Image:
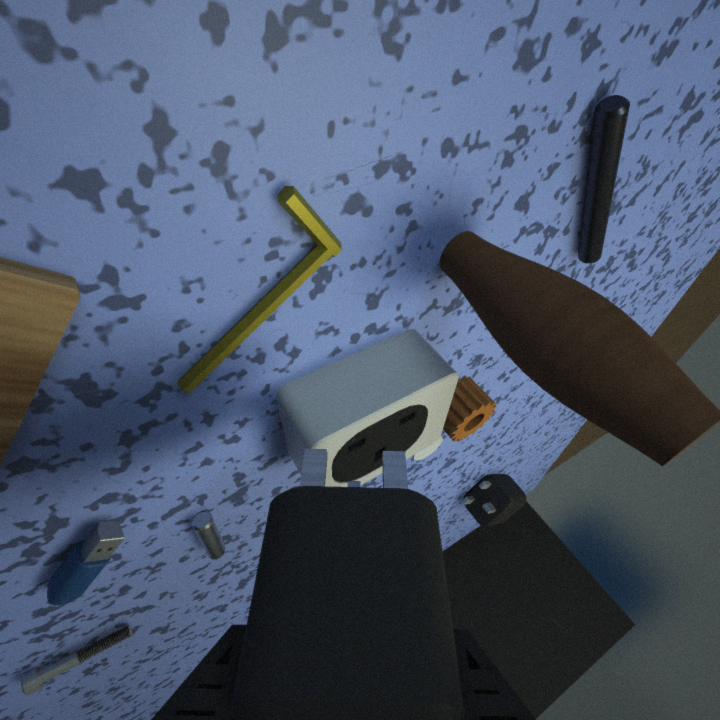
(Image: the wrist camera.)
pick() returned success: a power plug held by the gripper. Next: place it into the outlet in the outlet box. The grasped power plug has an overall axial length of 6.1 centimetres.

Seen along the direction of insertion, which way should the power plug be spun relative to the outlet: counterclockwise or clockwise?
It should be spun counterclockwise.

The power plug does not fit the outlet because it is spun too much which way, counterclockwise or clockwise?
clockwise

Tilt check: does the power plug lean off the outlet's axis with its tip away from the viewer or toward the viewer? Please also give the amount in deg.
21° away

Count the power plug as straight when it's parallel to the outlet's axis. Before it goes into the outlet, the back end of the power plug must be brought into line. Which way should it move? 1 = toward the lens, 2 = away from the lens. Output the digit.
2

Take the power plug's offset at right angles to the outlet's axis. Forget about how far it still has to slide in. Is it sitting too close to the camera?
Yes

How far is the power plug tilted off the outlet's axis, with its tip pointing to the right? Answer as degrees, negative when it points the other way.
27

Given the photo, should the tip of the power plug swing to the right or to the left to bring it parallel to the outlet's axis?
left

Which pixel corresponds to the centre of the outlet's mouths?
[381, 445]

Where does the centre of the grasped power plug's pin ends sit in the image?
[354, 473]

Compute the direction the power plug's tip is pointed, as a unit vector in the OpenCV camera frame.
[0.01, -0.65, 0.76]

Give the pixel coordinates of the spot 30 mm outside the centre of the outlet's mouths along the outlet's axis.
[429, 511]

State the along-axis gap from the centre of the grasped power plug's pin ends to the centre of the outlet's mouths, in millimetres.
14.8

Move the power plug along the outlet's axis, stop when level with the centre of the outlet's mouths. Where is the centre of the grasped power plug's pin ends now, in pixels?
[330, 436]

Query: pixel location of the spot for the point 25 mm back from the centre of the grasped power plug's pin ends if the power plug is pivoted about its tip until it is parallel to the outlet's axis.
[402, 547]
